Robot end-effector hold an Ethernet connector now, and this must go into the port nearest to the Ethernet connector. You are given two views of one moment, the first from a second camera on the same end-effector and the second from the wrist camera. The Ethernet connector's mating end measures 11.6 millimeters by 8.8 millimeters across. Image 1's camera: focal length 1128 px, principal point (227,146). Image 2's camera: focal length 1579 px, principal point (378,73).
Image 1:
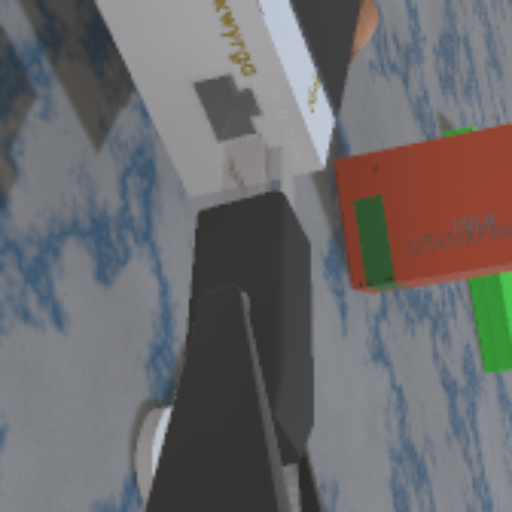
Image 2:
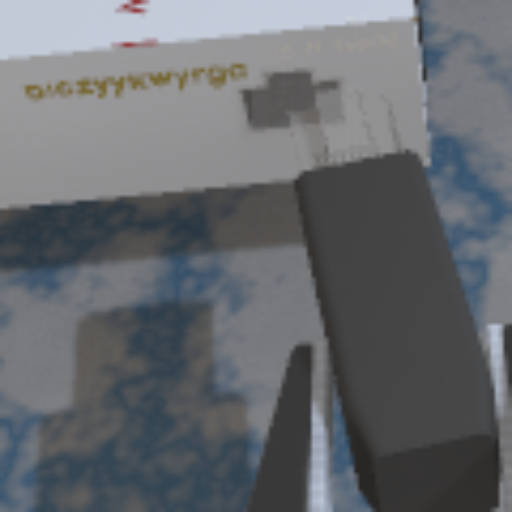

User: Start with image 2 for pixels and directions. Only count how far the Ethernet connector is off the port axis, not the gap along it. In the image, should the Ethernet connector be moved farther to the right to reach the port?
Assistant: No
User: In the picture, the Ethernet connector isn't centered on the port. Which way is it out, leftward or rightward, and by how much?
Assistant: Rightward, 5.7 mm
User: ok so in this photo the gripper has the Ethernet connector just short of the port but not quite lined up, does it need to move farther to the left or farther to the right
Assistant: farther to the left
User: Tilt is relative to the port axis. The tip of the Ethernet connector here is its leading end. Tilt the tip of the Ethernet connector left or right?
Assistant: Right
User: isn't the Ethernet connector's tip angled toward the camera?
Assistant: no
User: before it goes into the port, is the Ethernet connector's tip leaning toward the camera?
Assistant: no
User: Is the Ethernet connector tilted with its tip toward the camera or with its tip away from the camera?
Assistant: It's tilted 7° with its tip away from the camera.
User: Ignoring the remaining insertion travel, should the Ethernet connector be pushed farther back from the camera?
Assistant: Yes.
